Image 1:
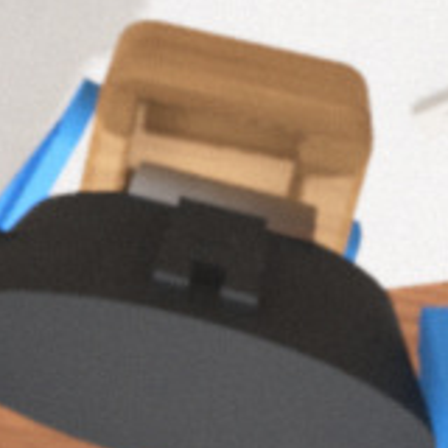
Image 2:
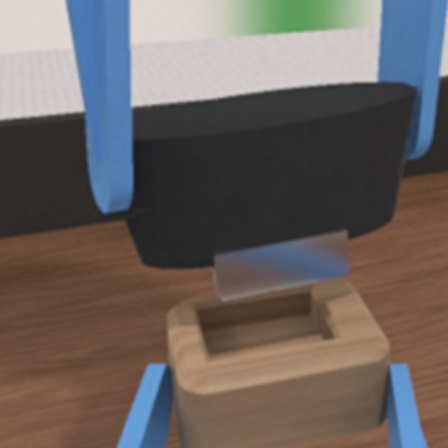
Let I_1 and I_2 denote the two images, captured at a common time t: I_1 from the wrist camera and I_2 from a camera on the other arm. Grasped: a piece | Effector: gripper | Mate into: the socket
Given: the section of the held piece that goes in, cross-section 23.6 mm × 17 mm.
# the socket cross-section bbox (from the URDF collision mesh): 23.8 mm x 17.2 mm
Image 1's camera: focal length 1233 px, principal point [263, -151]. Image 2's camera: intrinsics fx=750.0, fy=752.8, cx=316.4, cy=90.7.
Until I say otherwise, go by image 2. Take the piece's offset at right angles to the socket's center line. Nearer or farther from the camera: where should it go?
farther

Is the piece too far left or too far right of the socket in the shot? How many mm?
Right, 2.3 mm

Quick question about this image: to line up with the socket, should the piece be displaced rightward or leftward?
It should be displaced leftward.

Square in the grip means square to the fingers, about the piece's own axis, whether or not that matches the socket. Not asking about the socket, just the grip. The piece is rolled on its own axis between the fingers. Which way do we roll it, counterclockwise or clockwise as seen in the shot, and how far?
Counterclockwise, 14°

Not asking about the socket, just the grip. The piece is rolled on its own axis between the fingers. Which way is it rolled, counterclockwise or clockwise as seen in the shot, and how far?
Clockwise, 14°

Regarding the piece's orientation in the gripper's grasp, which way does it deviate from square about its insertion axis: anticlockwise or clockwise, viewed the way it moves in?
Clockwise

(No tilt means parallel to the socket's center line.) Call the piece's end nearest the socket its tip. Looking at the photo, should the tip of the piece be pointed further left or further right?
It should be pointed further left.

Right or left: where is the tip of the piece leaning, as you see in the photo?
right
